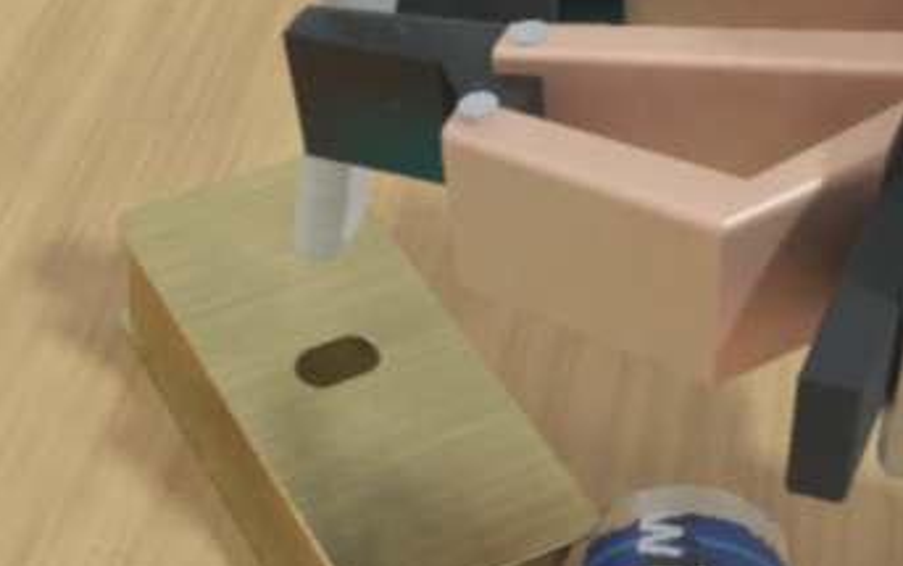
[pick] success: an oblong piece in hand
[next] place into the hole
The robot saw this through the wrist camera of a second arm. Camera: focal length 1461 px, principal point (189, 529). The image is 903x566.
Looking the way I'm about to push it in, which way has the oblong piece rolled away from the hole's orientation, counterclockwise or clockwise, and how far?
Counterclockwise, 35°.

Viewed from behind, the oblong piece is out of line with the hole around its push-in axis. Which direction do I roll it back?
Clockwise

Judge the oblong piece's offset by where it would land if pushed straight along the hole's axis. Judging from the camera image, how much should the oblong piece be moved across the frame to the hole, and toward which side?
5.0 mm toward the right

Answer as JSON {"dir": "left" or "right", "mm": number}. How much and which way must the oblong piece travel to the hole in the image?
{"dir": "right", "mm": 5.0}

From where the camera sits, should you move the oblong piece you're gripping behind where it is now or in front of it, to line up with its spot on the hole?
In front

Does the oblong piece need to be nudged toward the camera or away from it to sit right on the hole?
Toward it
